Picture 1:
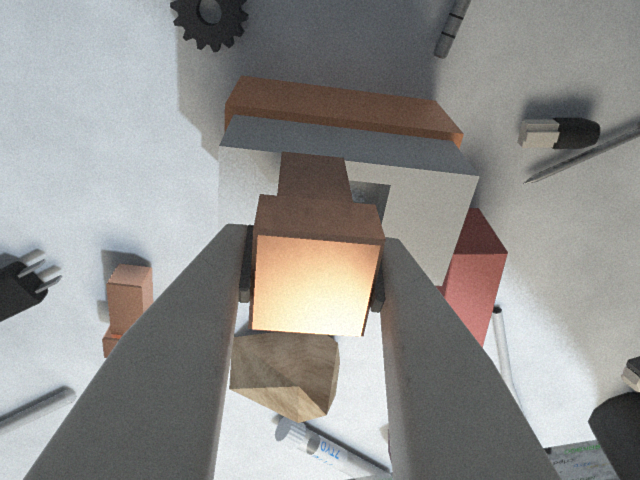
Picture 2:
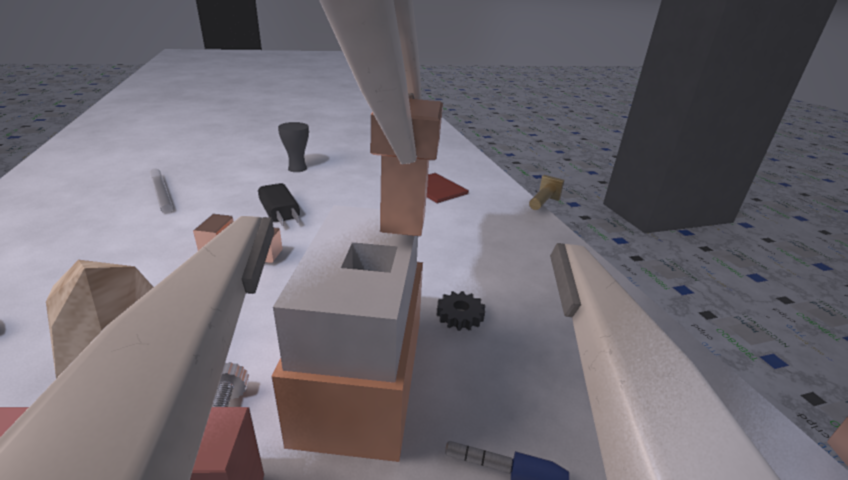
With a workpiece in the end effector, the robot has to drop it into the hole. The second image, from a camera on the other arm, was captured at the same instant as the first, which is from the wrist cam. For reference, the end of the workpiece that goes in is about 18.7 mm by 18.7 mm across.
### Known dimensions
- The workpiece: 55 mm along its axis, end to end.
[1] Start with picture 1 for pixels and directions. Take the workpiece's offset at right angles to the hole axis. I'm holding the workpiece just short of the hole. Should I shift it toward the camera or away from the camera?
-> I should shift it away from the camera.
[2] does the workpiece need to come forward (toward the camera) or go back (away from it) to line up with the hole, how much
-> back, 16 mm
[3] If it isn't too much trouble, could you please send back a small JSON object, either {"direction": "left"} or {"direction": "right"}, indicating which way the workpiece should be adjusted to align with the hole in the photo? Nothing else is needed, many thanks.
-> {"direction": "right"}
